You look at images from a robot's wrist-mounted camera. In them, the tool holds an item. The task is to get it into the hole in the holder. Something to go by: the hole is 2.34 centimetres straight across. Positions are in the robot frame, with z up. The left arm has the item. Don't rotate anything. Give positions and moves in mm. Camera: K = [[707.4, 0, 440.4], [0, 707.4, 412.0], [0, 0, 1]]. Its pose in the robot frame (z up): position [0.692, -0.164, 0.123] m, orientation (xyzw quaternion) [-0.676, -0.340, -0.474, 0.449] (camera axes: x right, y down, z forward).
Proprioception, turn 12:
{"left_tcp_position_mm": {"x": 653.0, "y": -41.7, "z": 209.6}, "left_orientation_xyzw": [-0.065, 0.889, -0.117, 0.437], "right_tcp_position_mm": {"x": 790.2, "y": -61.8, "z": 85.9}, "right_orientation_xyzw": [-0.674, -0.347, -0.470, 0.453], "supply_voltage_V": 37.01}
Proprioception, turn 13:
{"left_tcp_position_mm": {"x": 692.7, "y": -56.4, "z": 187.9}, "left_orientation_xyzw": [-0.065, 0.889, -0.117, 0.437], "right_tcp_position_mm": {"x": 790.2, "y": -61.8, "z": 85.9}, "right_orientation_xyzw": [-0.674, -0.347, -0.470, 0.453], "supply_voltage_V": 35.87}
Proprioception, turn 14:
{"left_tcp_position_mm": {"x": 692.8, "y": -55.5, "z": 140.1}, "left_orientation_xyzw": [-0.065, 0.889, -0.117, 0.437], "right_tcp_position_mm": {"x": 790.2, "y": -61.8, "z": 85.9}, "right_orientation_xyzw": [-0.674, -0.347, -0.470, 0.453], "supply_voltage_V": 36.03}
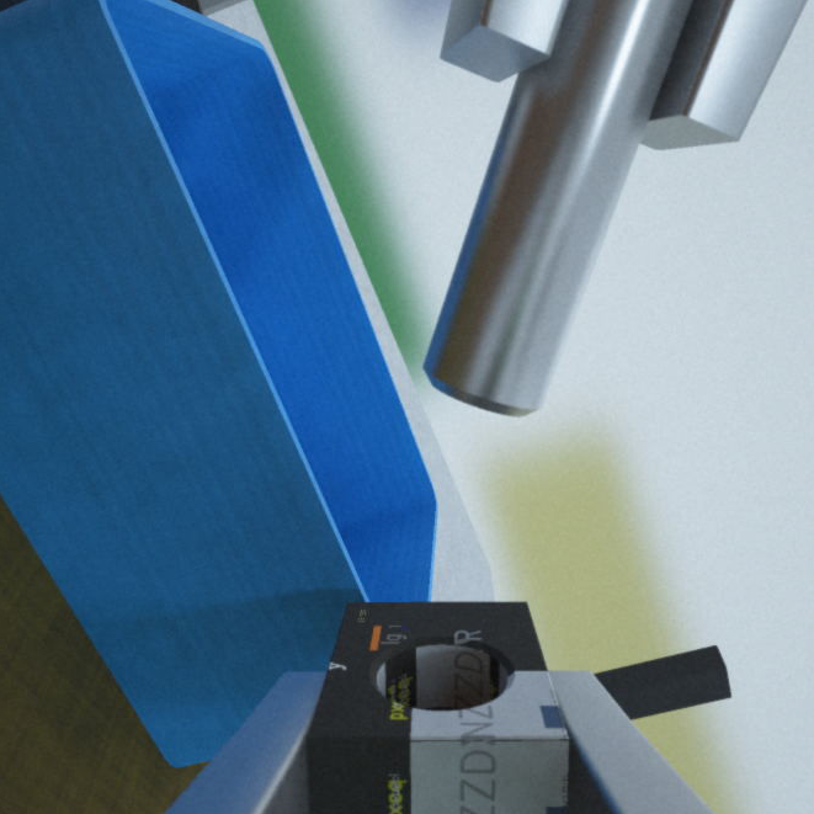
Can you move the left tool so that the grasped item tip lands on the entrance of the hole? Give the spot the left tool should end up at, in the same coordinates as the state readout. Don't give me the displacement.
{"x": 739.4, "y": -57.2, "z": 118.7}
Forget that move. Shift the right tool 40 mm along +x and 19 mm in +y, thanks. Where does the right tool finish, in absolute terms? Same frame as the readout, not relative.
{"x": 830.2, "y": -42.8, "z": 85.9}
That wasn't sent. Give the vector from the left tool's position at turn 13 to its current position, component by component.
{"x": 0.1, "y": 0.9, "z": -47.8}
